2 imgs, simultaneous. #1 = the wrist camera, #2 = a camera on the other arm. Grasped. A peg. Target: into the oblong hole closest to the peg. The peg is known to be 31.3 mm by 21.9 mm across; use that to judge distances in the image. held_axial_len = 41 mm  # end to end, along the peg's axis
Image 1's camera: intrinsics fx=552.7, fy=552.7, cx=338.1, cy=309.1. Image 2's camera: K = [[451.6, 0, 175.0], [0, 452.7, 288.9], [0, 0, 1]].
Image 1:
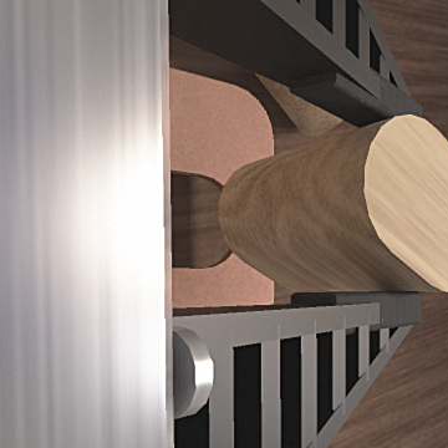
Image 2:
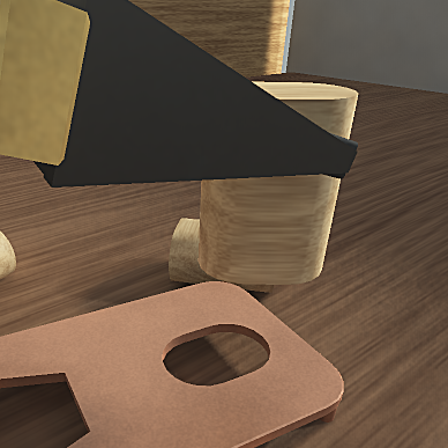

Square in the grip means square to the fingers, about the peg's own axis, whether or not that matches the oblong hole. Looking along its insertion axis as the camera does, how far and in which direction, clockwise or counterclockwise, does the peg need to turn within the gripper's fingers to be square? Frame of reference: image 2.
It needs to turn 28° counterclockwise in the fingers.
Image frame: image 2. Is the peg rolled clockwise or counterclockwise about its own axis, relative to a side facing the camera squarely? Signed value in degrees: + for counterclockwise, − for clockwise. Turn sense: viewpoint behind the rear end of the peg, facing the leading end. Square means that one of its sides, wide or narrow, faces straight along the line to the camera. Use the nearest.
+11
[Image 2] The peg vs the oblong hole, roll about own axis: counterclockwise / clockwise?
Clockwise
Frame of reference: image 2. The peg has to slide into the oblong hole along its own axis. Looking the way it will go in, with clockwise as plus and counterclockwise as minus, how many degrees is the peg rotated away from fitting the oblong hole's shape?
+28°
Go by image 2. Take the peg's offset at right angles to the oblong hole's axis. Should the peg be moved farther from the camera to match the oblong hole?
No
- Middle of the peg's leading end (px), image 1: [282, 228]
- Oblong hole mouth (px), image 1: [182, 220]
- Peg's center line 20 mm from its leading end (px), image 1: [345, 219]
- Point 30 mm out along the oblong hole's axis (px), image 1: [248, 206]
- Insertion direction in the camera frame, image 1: [-0.66, -0.03, 0.75]
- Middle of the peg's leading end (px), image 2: [259, 261]
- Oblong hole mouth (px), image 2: [216, 352]
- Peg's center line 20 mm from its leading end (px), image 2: [268, 186]
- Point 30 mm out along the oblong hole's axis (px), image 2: [223, 261]
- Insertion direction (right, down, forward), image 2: [-0.01, 0.84, 0.54]
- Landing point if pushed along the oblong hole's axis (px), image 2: [248, 351]
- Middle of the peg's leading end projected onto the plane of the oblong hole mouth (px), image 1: [214, 238]
